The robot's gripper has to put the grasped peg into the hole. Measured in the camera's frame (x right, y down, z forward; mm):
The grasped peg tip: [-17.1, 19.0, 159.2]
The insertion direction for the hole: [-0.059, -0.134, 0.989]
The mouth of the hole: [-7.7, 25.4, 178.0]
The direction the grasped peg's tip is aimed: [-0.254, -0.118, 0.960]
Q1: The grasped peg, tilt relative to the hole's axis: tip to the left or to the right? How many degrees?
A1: Left, 11.3°
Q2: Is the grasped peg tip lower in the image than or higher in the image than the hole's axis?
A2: Higher
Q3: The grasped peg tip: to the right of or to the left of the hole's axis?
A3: Left
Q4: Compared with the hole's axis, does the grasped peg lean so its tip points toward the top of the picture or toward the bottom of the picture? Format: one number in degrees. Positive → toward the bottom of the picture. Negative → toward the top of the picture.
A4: 0.7
